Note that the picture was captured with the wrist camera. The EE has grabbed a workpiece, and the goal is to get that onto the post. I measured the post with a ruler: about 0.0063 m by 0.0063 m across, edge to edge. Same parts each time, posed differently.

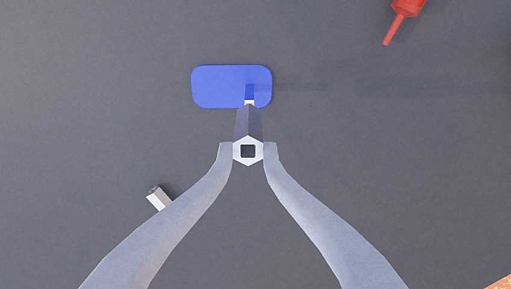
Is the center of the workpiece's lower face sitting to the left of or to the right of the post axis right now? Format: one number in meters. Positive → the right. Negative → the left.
0.0000
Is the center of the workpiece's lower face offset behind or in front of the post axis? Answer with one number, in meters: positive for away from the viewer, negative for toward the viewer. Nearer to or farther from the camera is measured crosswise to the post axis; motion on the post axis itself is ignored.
0.0000
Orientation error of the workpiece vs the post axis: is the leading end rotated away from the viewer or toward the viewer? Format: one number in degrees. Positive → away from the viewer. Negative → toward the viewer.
0
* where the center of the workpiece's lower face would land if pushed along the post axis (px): (249, 105)
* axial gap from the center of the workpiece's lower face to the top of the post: 0.0176 m

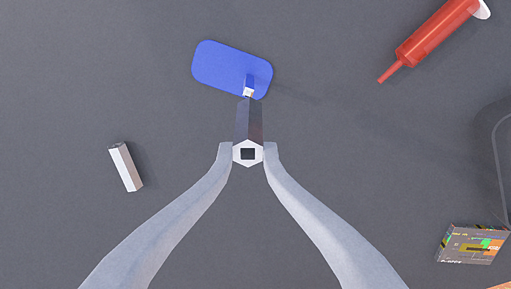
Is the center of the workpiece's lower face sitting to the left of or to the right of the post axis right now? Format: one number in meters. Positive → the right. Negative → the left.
0.0012
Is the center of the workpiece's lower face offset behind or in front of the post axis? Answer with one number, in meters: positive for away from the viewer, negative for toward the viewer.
0.0007
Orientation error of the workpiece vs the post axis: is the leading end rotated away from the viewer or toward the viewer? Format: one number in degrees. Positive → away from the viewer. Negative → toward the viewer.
-8
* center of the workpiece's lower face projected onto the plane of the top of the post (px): (250, 94)
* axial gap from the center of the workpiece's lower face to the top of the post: 0.0271 m

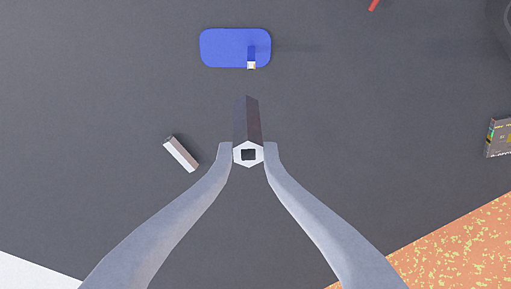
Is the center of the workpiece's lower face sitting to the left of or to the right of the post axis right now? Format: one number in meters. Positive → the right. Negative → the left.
-0.0027
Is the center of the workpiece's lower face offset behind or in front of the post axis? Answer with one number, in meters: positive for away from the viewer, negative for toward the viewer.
-0.0006
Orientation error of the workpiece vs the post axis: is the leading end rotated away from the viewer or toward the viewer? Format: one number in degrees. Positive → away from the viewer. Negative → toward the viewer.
-2
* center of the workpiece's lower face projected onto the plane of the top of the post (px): (247, 65)
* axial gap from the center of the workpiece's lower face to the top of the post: 0.0648 m

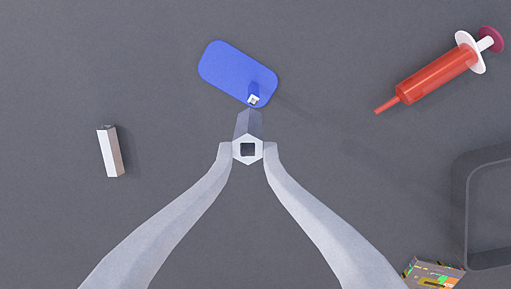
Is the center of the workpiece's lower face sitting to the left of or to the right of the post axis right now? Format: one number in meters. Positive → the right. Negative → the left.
-0.0018
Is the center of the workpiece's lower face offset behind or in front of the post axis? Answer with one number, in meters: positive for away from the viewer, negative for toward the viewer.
0.0033
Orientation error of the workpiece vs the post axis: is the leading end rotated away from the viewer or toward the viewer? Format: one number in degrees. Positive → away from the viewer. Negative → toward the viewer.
3
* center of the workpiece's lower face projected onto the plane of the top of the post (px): (250, 105)
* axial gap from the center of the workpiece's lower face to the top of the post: 0.0262 m
